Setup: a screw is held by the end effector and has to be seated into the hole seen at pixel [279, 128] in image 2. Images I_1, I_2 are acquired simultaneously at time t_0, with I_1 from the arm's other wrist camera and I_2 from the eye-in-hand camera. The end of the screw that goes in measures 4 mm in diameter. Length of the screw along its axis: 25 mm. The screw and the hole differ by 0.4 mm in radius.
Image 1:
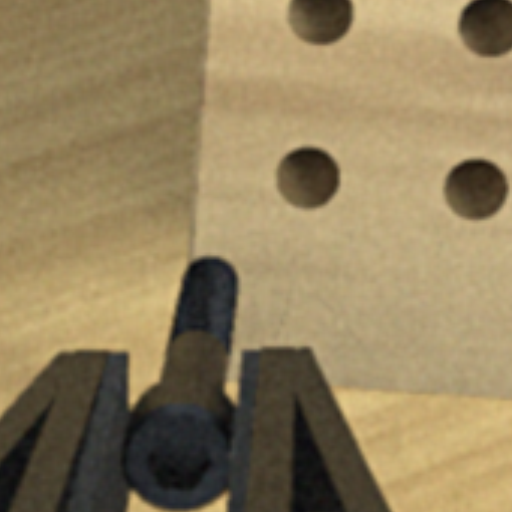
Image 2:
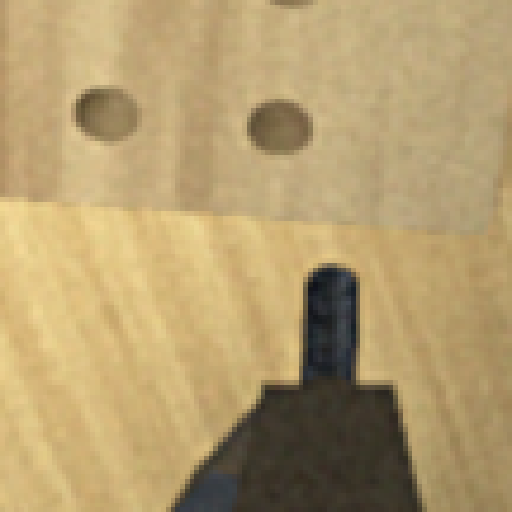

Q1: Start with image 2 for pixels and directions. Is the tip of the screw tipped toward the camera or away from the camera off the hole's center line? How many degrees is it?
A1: 0°
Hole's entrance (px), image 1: [308, 177]
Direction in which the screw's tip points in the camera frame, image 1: [-0.03, -0.14, 0.99]
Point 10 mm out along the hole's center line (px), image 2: [274, 210]
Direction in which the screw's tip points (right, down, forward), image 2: [0.02, -0.66, 0.75]
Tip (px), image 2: [332, 285]

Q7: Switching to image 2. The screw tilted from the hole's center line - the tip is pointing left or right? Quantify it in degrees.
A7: 0°

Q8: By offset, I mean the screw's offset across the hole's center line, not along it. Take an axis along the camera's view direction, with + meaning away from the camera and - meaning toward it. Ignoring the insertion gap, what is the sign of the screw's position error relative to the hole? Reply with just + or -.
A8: +

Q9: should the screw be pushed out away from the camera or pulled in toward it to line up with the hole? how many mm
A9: pulled in toward the camera, 6.2 mm
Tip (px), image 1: [210, 282]
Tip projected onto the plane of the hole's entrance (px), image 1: [219, 230]

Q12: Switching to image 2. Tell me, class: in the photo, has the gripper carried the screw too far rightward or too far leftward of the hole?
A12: It has carried it too far rightward.

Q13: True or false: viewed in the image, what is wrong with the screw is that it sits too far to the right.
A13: True
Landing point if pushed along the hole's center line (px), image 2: [335, 202]
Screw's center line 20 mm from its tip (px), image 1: [186, 419]
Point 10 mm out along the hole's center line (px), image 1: [306, 225]
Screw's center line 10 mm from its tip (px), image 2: [328, 375]
